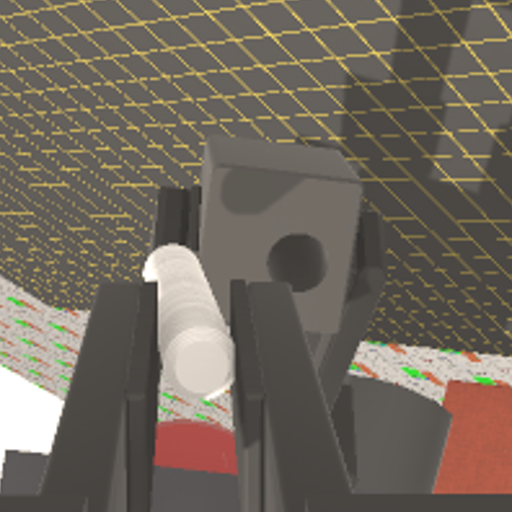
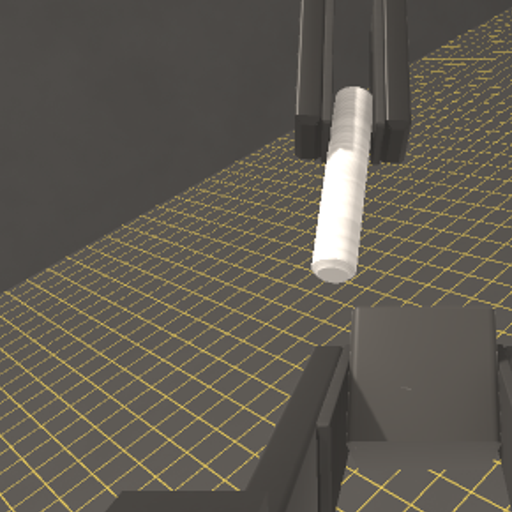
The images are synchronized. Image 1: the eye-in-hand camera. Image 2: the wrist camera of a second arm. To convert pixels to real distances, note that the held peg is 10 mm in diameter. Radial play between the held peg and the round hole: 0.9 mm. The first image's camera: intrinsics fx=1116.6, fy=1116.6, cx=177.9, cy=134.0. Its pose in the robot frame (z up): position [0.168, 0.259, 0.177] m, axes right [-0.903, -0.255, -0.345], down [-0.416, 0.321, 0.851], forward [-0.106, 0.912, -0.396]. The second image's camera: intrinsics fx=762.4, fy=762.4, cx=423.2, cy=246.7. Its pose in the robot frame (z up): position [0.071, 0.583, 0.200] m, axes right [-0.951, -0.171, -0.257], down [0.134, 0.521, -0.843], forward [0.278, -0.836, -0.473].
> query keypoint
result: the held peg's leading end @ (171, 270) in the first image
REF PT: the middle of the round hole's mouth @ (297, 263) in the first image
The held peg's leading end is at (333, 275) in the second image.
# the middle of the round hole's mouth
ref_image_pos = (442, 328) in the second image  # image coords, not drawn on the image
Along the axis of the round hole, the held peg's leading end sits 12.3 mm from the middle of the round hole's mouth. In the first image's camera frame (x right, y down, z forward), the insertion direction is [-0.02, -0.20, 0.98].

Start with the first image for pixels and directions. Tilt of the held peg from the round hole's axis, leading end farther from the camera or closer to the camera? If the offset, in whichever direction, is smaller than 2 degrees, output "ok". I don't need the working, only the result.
Farther

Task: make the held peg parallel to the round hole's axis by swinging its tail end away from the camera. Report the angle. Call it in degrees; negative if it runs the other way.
4

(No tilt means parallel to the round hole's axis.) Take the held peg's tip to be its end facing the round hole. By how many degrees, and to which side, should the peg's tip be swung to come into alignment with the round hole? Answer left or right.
4 degrees, right

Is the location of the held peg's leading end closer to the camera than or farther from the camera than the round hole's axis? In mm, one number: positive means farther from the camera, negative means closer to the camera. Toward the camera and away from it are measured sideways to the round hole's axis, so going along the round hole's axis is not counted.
-8.1

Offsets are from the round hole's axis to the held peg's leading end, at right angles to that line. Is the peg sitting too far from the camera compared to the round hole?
No
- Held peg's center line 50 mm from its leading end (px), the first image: (199, 359)
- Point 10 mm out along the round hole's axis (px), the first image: (304, 280)
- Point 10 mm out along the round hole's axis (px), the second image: (442, 285)
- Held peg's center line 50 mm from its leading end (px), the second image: (354, 104)
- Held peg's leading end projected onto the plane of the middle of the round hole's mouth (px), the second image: (330, 327)
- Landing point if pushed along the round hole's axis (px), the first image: (170, 249)
